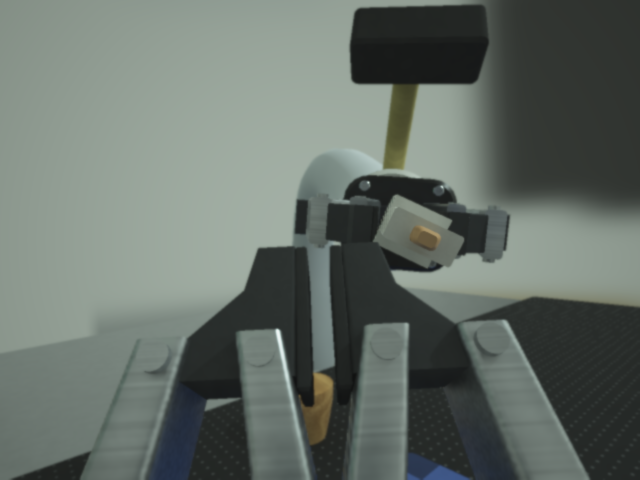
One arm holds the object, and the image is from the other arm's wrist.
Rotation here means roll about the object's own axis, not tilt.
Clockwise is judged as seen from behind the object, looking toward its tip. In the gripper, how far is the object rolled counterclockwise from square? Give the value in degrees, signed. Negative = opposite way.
+21

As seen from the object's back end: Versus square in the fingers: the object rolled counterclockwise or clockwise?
counterclockwise

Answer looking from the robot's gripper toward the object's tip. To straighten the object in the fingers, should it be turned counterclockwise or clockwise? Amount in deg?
21° clockwise
